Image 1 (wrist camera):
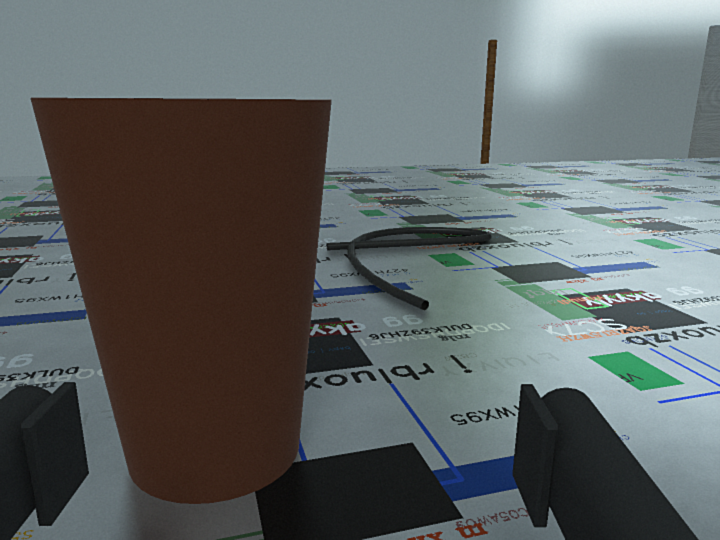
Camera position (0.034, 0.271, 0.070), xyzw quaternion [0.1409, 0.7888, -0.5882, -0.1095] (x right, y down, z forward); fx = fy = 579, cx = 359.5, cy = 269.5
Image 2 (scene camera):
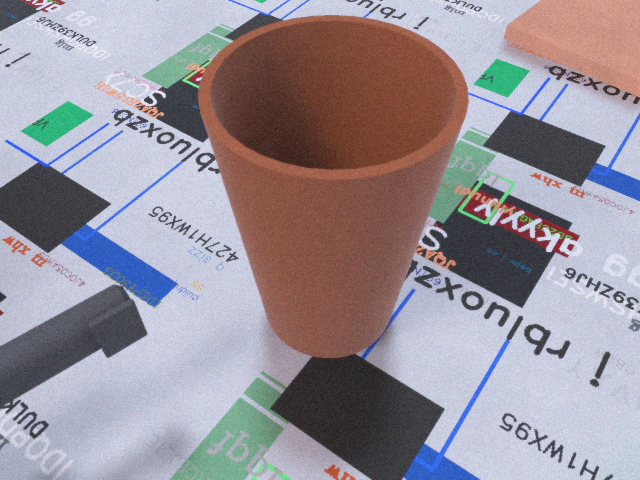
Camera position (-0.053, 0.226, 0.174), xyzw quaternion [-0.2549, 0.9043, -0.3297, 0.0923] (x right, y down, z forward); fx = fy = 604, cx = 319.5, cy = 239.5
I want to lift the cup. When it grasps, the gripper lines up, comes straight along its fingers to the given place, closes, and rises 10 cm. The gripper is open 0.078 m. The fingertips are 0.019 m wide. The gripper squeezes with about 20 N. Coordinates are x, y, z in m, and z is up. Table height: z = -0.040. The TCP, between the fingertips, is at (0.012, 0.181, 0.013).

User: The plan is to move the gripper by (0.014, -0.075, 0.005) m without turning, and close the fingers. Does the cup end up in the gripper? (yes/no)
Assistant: yes

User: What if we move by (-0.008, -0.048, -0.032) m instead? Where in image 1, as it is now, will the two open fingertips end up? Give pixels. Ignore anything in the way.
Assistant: (143, 434) and (427, 435)

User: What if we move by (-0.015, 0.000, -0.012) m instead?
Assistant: (178, 466) and (577, 468)
